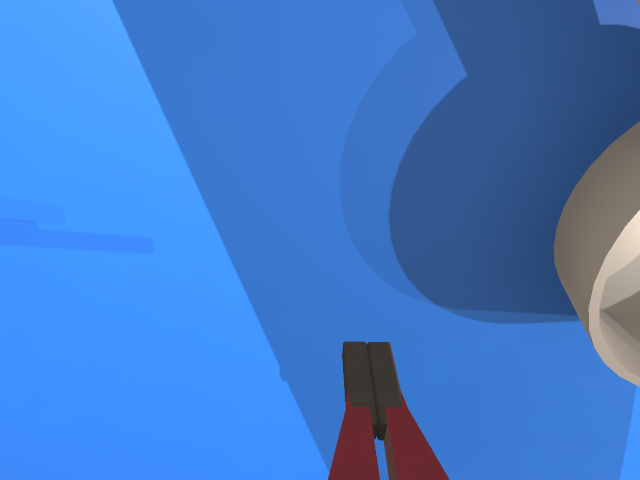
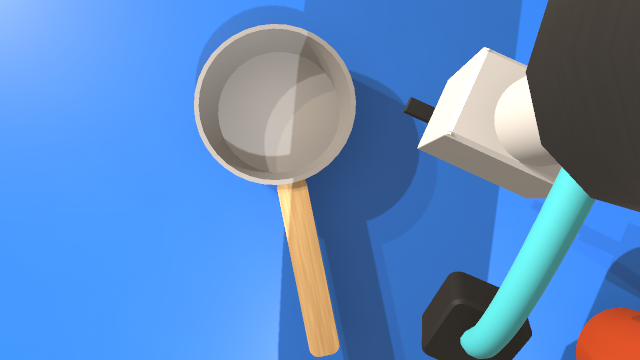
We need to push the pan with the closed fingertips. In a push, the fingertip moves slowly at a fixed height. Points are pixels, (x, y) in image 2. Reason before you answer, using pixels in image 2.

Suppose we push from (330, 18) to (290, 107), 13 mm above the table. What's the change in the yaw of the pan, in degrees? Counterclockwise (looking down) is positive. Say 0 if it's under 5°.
Center of mass: (281, 125)
The line of the push goes through the center of mass.
That leaves almost no lever to turn it.
Answer: 0
